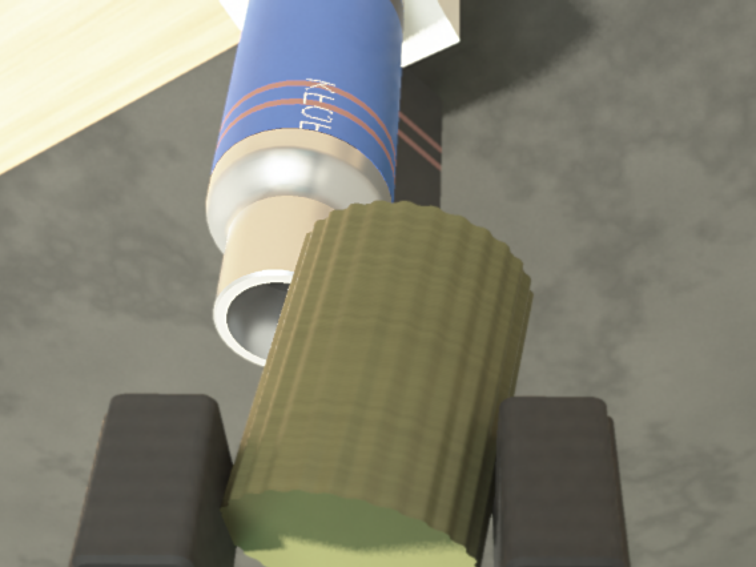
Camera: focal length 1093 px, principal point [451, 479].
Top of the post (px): [285, 325]
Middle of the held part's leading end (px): [416, 280]
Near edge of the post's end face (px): [286, 272]
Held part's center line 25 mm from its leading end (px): [361, 501]
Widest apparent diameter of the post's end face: 144 px
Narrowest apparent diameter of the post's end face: 98 px
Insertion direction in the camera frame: [0.01, -0.81, 0.59]
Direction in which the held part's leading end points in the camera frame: [0.19, -0.88, 0.43]
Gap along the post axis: 9.7 mm
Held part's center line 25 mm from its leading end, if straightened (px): [409, 481]
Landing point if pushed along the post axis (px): [419, 216]

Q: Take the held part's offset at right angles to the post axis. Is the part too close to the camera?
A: Yes.

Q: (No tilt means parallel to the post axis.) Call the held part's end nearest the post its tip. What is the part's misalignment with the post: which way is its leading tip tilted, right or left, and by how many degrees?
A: Right, 9 degrees

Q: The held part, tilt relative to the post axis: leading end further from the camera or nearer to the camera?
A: Nearer

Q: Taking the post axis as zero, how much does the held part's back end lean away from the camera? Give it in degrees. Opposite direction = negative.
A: +11
